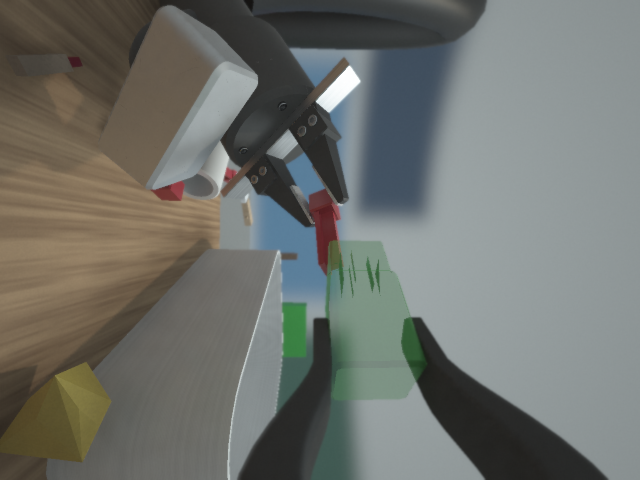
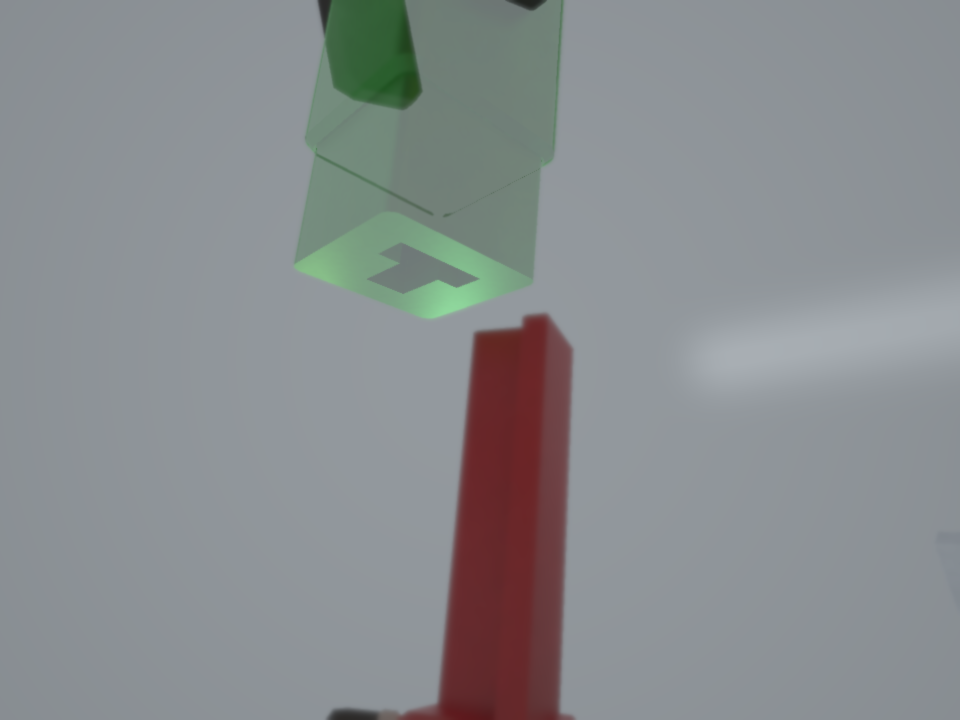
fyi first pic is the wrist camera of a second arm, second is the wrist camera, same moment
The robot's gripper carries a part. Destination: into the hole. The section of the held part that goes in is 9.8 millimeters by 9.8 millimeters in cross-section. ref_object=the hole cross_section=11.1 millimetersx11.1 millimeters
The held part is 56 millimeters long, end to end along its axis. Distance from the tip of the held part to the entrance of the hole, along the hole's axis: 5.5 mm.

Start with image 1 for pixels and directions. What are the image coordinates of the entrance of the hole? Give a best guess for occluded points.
x=353, y=259
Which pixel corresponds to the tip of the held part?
x=332, y=267
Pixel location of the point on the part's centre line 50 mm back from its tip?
x=324, y=204
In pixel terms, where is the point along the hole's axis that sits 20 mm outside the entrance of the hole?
x=348, y=229
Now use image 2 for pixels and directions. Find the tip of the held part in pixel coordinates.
x=520, y=333
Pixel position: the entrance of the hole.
x=412, y=274
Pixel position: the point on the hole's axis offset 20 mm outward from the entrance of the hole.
x=389, y=447
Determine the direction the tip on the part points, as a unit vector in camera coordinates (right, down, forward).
[0.09, -0.93, 0.35]
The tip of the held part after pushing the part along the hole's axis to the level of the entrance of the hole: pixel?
x=523, y=288
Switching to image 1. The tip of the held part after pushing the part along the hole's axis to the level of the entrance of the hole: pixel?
x=333, y=277
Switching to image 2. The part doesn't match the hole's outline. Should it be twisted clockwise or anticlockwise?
anticlockwise
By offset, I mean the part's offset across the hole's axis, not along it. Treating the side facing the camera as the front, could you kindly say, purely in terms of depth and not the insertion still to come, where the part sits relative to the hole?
Behind it
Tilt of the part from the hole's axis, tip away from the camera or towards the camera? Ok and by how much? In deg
Away, 3°
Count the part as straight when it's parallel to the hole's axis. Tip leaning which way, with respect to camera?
Away from the camera.
